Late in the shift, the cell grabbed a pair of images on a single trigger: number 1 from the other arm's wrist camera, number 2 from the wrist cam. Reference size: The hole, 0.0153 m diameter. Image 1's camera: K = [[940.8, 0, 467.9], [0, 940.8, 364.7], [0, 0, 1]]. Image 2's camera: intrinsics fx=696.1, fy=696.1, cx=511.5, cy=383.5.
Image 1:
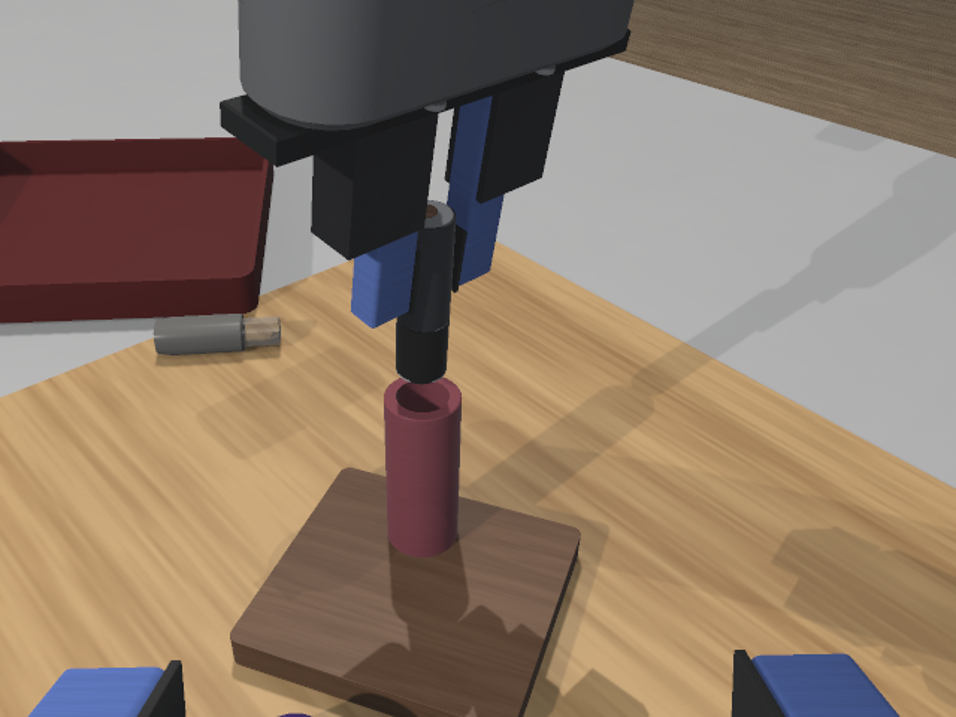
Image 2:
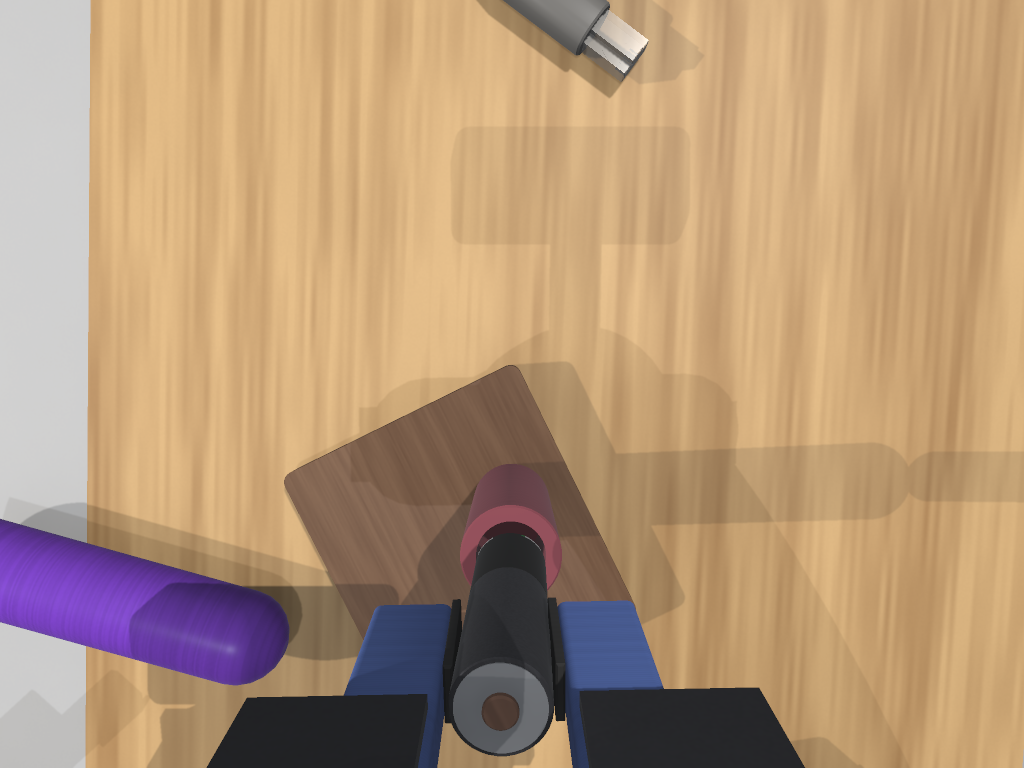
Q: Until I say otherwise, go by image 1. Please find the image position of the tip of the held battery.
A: (421, 368)
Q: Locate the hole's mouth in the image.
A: (422, 395)
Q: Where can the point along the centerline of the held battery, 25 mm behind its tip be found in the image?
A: (423, 296)
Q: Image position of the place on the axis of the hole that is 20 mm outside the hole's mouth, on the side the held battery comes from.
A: (422, 337)
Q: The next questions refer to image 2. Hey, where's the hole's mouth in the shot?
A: (511, 556)
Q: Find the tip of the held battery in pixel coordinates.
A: (510, 566)
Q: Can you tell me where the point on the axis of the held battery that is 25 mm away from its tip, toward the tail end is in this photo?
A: (506, 622)
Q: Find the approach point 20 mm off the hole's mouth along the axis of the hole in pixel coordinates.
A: (510, 587)
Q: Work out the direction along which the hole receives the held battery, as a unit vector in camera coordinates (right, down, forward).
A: [0.00, -0.05, 1.00]
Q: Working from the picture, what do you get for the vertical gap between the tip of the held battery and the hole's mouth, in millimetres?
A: 9.2
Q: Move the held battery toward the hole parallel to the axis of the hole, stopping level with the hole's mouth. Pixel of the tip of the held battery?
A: (510, 552)
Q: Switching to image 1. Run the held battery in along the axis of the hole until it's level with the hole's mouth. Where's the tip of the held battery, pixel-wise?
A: (421, 394)
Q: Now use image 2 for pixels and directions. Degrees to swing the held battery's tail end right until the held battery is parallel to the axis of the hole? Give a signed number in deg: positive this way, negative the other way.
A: 1
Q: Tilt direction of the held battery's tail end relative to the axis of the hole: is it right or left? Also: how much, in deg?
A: 1° left
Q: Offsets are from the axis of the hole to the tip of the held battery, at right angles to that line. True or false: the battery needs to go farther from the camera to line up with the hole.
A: True
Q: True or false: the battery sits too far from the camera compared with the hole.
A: False
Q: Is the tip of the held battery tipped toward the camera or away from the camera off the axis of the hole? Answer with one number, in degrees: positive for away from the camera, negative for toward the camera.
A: -4
